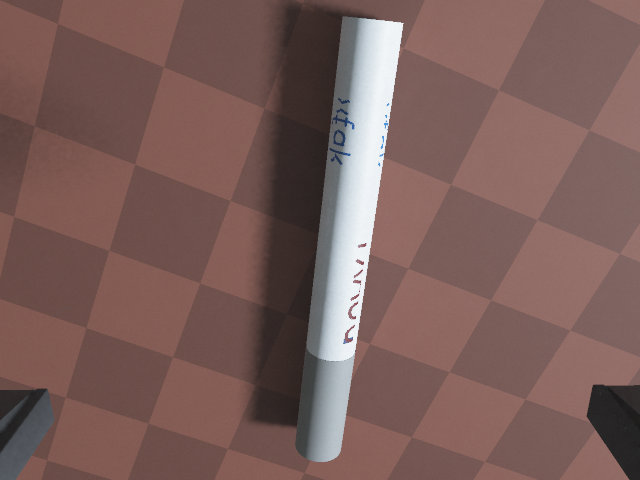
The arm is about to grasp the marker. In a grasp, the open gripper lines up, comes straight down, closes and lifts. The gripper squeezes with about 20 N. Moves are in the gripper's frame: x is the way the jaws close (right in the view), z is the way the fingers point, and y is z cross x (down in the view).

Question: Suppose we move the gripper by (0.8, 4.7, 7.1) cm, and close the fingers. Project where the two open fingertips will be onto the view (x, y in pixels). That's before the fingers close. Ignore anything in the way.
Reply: (201, 384) and (487, 382)

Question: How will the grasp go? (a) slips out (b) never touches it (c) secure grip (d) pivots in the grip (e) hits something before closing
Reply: b

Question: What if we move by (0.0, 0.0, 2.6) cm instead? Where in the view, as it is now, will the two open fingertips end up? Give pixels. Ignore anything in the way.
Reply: (106, 325) and (533, 322)

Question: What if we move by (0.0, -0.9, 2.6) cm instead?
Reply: (100, 285) and (538, 282)

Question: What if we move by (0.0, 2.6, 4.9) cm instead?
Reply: (150, 368) and (489, 365)
